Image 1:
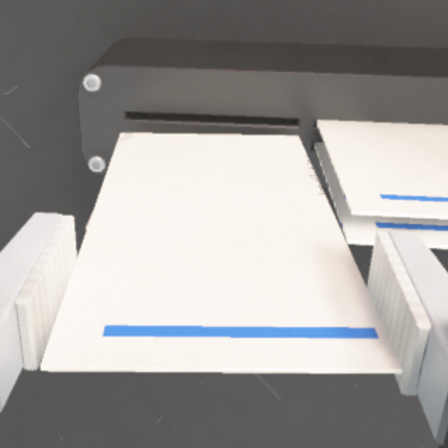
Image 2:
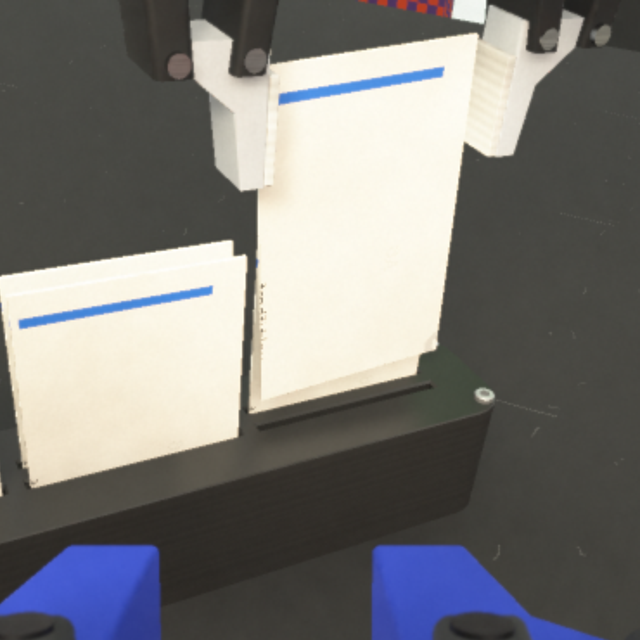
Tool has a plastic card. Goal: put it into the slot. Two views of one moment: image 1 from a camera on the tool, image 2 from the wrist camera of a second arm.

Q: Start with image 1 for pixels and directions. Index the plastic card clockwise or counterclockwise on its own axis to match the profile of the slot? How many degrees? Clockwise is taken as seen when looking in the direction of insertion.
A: Counterclockwise, 0.1 deg
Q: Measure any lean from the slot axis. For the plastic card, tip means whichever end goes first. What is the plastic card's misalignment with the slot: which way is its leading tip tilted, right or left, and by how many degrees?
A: Left, 4.0 degrees
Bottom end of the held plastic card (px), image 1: (209, 135)
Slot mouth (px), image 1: (211, 119)
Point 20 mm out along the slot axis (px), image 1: (207, 146)
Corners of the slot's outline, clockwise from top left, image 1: (125, 112), (298, 119), (297, 127), (125, 119)
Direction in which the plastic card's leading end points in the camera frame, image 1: [-0.01, -0.35, 0.94]
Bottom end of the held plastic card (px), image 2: (350, 373)
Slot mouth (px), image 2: (349, 404)
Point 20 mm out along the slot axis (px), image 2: (357, 343)
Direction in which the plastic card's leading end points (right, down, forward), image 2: [-0.01, 0.77, 0.63]
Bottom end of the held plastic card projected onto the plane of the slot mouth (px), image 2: (347, 401)
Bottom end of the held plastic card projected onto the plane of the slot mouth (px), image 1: (211, 123)
